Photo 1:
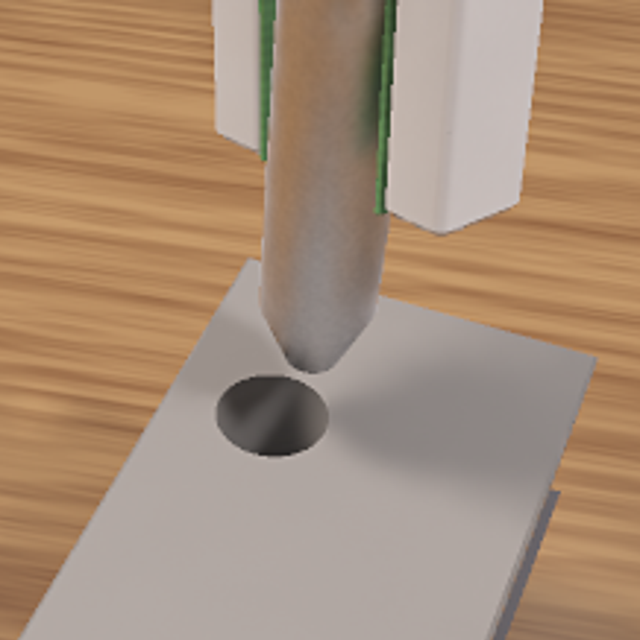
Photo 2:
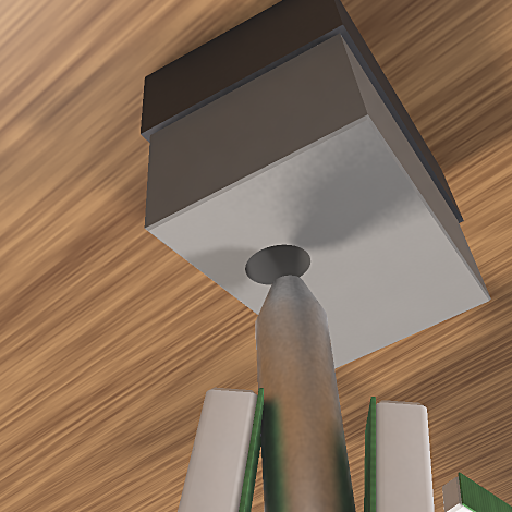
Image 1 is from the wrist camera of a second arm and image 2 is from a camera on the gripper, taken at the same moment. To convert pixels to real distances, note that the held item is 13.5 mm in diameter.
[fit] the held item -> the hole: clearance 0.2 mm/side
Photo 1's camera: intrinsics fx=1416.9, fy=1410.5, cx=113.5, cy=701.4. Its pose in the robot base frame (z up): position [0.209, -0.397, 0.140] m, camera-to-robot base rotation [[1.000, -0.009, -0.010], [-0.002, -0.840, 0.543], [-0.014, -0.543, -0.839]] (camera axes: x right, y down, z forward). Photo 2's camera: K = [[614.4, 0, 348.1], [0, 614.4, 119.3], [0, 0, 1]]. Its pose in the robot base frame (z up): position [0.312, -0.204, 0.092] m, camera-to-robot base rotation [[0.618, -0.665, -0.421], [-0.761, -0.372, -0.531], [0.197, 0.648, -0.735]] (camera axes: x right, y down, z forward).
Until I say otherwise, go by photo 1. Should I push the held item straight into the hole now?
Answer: Not yet. Move the held item 3.9 mm left and 2.4 mm toward the camera. Then push it straight in.
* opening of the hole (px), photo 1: (272, 415)
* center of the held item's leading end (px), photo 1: (312, 355)
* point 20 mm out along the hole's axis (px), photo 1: (286, 286)
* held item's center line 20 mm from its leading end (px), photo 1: (327, 211)
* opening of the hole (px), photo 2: (278, 265)
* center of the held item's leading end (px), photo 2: (287, 284)
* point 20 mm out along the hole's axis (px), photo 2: (290, 353)
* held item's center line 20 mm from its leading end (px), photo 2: (297, 382)
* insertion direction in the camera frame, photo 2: [-0.20, -0.65, 0.74]
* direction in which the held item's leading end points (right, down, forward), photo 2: [-0.16, -0.65, 0.74]
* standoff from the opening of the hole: 8.1 mm
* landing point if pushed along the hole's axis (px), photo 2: (282, 251)
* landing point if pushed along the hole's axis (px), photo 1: (305, 404)
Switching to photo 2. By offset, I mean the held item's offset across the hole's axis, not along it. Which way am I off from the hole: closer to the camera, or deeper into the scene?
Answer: Closer to the camera.
